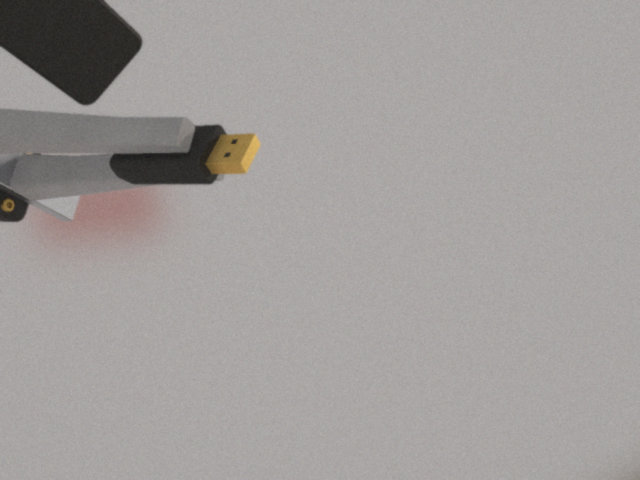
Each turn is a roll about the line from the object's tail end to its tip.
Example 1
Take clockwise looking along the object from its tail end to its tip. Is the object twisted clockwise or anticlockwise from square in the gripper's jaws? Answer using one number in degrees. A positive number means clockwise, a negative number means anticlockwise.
-18
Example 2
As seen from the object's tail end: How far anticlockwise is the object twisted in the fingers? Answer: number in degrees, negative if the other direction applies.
18
